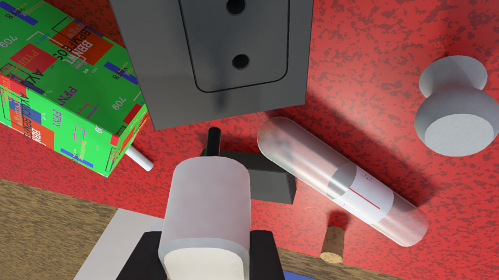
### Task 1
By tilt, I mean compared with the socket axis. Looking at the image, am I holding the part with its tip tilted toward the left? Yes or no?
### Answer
No
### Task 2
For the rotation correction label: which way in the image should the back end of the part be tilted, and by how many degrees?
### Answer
Right, 11.5°
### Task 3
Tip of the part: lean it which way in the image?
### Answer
Left
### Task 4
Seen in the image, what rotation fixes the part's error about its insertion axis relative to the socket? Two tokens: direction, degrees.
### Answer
anticlockwise 1.7
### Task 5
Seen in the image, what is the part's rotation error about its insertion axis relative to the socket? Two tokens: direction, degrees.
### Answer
clockwise 1.7
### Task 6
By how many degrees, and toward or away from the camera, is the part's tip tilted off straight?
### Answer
2.5 degrees, away from the camera.
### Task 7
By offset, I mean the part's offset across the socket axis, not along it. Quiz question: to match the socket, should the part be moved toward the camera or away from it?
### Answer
Toward it
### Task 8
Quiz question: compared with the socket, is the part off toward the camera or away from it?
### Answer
Away from it
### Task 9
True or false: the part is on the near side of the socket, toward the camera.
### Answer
False
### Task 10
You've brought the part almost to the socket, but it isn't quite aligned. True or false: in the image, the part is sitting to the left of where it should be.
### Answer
True
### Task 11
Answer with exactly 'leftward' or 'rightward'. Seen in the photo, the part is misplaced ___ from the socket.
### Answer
leftward
